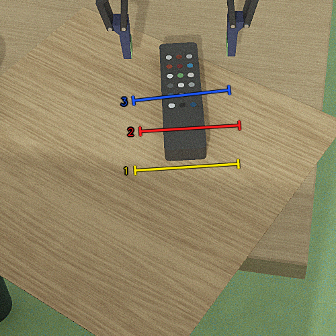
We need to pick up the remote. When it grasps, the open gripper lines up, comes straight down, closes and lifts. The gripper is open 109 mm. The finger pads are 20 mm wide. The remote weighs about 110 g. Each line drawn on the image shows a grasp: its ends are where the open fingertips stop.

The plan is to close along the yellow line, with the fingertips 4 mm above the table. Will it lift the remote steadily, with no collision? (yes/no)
no
